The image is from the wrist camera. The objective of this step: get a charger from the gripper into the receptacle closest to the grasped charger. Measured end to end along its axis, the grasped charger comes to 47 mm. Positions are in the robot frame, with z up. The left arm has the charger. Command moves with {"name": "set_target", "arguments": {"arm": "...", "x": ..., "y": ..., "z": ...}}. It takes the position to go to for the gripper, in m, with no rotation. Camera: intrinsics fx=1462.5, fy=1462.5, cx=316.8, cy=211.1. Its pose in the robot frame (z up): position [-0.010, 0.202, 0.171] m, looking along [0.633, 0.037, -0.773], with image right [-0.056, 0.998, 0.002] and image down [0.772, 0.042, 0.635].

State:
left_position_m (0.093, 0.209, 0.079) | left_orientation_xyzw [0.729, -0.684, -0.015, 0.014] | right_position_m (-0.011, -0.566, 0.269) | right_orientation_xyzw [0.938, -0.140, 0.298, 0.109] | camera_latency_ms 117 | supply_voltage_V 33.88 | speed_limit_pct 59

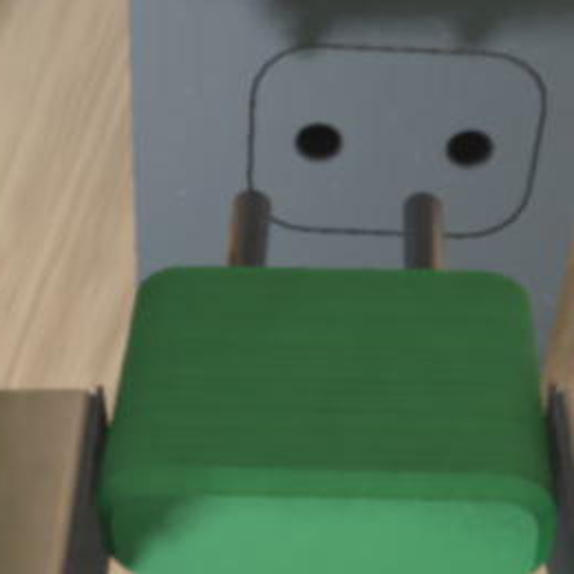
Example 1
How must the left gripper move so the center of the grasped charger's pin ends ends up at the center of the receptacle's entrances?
{"name": "set_target", "arguments": {"arm": "left", "x": 0.099, "y": 0.217, "z": 0.059}}
